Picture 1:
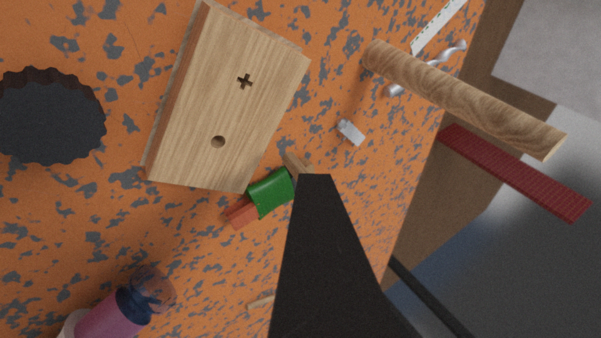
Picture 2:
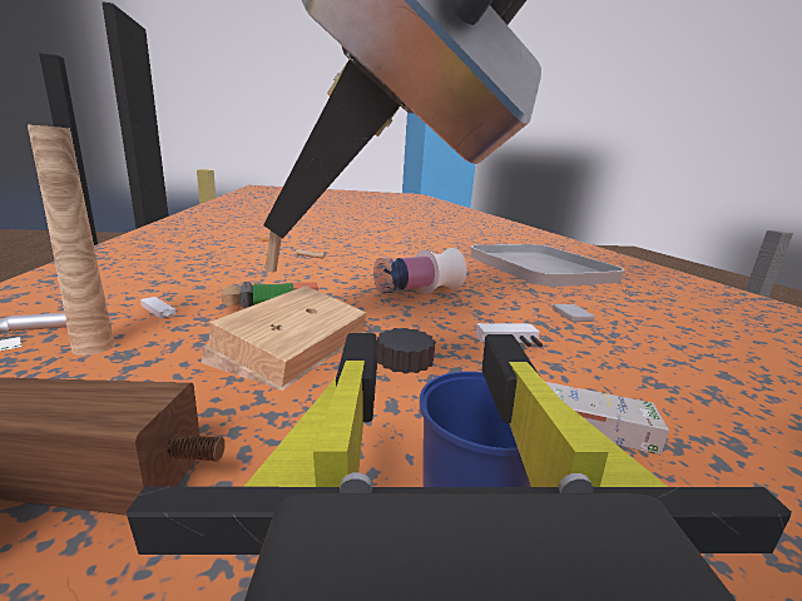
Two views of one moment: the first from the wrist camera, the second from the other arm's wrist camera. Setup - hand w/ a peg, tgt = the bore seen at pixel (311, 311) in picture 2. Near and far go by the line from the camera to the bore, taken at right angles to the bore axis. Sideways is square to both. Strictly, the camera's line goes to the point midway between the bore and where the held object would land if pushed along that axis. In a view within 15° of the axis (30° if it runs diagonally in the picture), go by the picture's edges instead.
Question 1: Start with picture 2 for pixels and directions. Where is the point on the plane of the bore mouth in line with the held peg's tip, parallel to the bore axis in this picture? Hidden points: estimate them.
(267, 299)
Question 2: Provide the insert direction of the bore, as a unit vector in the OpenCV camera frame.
[-0.24, 0.89, 0.39]
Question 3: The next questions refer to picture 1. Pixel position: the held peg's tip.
(288, 157)
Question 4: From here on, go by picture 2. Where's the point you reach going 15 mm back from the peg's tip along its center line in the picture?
(274, 247)
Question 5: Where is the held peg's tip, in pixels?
(270, 269)
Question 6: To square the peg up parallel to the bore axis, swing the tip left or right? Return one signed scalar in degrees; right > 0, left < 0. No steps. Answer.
1.1
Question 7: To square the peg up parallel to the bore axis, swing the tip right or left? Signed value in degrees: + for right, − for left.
1.1
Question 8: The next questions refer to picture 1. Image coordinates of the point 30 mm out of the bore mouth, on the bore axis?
(234, 176)
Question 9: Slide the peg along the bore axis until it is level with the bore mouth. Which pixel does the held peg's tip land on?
(272, 136)
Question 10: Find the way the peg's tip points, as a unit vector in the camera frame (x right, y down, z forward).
[-0.41, -0.54, 0.74]
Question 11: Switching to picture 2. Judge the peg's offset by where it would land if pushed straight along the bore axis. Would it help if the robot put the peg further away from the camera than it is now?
No
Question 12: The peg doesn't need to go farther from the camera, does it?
No, it doesn't.
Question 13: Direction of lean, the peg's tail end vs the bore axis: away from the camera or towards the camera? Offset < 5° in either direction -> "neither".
neither
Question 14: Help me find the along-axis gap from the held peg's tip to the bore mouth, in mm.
21.0
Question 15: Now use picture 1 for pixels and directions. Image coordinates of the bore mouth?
(218, 141)
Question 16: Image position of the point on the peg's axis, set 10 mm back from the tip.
(296, 168)
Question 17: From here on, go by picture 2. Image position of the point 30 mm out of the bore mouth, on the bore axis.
(319, 267)
